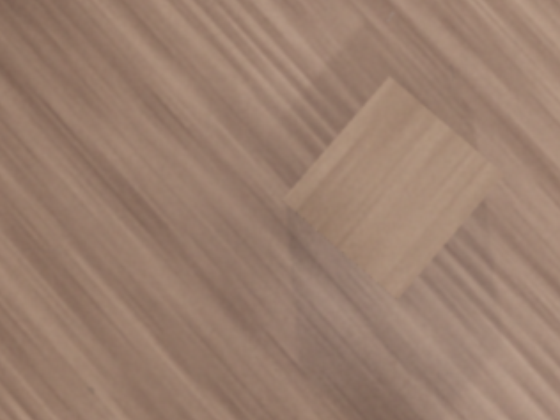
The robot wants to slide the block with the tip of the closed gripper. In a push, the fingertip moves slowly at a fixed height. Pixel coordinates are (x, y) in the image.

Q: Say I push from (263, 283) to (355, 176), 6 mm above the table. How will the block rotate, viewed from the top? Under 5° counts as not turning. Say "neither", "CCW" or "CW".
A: CW
